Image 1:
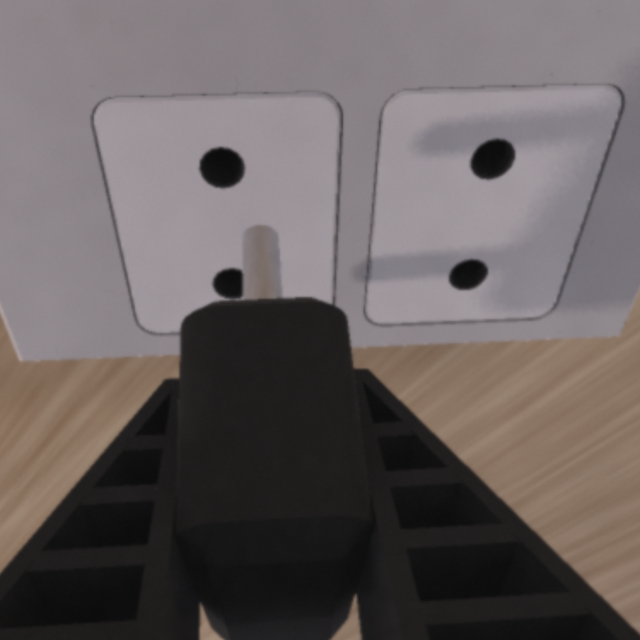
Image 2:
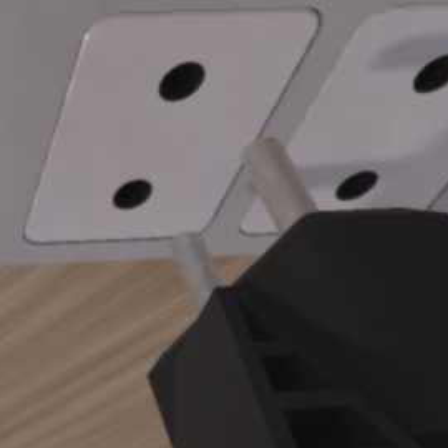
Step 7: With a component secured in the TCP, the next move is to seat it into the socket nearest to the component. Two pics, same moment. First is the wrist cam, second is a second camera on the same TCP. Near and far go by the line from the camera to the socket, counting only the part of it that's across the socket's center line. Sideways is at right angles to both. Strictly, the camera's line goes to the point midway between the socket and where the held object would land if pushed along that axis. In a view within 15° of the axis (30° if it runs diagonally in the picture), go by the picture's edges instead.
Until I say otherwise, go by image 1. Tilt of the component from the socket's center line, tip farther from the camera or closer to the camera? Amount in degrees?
12 degrees closer

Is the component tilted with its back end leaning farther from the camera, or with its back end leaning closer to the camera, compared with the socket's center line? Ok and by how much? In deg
12 degrees farther

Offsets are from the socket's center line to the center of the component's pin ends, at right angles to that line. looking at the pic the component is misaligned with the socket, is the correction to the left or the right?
to the left

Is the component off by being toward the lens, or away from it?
Away from the lens, 1.0 mm.

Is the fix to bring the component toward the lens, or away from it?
Toward the lens, 1.0 mm.

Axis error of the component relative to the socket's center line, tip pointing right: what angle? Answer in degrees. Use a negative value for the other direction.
-1

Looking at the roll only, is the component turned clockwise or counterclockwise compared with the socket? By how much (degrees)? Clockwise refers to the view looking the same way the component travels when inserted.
0 degrees
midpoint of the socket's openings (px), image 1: (227, 230)
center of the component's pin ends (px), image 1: (262, 285)
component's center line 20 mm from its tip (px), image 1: (269, 420)
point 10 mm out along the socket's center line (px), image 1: (227, 274)
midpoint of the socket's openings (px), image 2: (155, 142)
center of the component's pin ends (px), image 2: (218, 196)
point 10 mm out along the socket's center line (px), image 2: (185, 185)
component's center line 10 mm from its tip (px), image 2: (247, 258)
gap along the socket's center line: 11.0 mm
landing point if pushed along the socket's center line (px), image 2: (182, 148)
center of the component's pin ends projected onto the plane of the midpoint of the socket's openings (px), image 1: (260, 236)
